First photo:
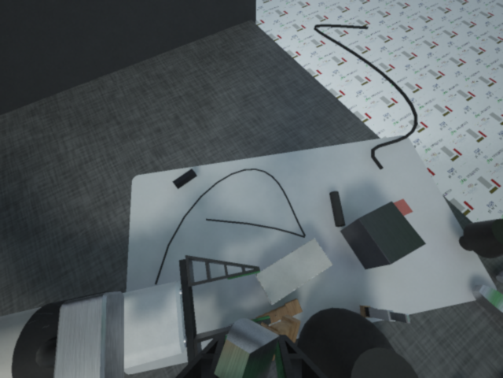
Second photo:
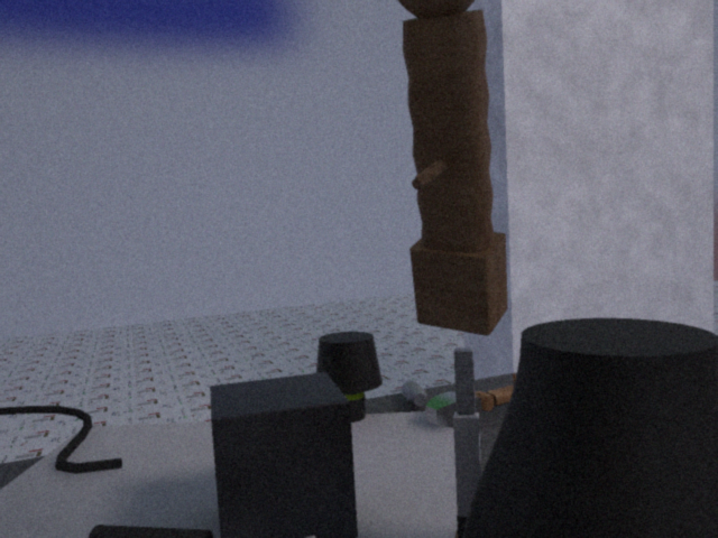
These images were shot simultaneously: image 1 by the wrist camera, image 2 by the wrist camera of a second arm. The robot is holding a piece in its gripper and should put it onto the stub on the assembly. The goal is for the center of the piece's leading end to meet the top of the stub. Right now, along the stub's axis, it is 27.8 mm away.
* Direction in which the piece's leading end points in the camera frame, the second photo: [0.14, 0.90, 0.42]
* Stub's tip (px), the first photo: [408, 318]

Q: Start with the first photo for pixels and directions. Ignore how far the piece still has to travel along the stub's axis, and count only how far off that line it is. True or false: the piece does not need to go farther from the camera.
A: False

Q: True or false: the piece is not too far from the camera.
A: True

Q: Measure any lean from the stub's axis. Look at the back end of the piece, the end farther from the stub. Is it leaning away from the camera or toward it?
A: Toward it

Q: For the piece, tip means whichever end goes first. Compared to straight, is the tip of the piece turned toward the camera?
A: No
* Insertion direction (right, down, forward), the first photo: [0.00, 0.42, 0.91]

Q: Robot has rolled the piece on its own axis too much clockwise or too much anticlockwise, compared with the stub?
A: clockwise

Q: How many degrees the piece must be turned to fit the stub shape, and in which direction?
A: 18° counterclockwise
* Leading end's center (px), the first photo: [291, 327]
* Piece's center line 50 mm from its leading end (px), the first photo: [269, 340]

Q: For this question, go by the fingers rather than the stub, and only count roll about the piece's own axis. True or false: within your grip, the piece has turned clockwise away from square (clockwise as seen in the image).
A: True

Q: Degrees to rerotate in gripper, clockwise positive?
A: -22°
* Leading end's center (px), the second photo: [462, 316]
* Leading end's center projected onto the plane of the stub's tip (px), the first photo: [285, 322]
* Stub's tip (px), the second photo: [463, 347]
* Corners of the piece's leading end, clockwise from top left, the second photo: [439, 297], [509, 308], [489, 337], [415, 324]
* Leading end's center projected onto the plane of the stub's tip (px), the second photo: [468, 474]
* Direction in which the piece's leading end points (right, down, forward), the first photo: [0.35, 0.41, 0.85]
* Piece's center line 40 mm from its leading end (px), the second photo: [445, 70]
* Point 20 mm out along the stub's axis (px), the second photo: [461, 288]

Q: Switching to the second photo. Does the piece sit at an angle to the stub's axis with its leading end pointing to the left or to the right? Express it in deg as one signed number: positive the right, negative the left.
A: 1
